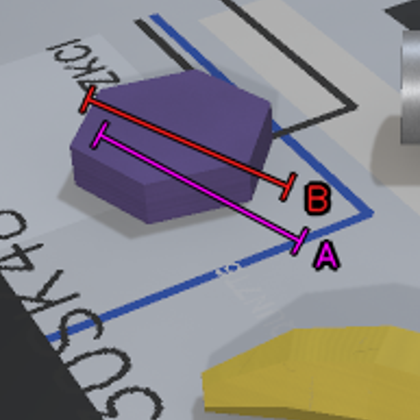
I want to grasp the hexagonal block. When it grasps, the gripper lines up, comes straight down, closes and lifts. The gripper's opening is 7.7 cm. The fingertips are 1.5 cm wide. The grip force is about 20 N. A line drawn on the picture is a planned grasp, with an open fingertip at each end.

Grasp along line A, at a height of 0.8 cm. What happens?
A finger hits the hexagonal block on the way in.
